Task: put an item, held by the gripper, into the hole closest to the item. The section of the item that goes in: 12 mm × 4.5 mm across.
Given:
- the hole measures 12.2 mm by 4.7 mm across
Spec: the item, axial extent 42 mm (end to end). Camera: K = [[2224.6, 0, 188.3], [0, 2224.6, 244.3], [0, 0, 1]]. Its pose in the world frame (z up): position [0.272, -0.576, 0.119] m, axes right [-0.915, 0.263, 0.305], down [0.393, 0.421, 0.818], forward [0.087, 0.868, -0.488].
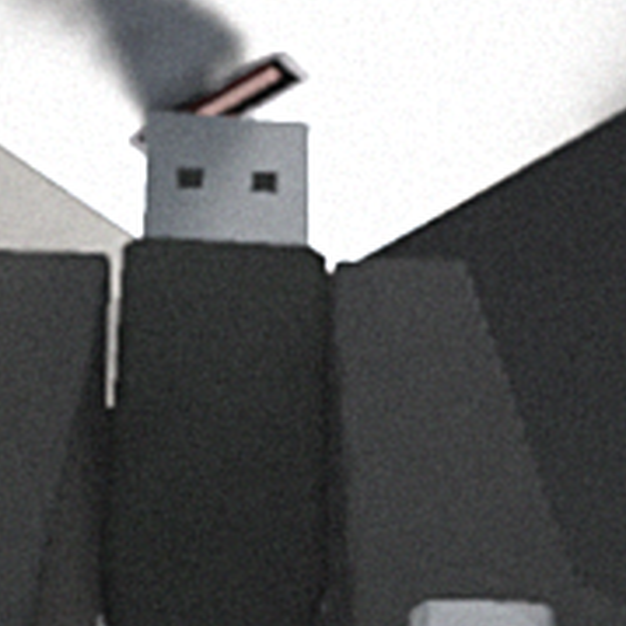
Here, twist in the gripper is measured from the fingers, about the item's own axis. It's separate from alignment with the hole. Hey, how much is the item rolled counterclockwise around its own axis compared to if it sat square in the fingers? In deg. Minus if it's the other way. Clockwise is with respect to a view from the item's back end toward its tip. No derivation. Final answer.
-3
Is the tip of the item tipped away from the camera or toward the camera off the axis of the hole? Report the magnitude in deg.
away, 5°
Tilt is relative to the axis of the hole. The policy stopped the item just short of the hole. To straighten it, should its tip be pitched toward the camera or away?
Its tip should be pitched toward the camera.
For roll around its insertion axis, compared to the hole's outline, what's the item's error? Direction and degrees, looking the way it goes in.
Clockwise 31°
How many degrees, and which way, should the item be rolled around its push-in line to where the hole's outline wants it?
31° counterclockwise.
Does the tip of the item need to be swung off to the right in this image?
No.
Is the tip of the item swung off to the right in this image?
Yes.
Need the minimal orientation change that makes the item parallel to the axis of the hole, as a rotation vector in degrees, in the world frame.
[-6, -19, 0]
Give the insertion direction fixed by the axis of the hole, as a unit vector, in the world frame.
[0.00, 0.00, -1.00]
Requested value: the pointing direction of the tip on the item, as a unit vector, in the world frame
[-0.33, 0.10, -0.94]
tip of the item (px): x=228, y=131
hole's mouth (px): x=219, y=108
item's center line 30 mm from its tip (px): x=214, y=507
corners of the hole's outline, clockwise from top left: x=134, y=137, x=275, y=54, x=303, y=79, x=164, y=160
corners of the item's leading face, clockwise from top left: x=146, y=109, x=312, y=118, x=307, y=152, x=145, y=143
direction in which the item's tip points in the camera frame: [0.04, -0.86, 0.51]
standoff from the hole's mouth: 2 mm
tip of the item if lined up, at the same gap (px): x=227, y=131
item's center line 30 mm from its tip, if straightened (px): x=369, y=488
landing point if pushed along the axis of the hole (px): x=219, y=108
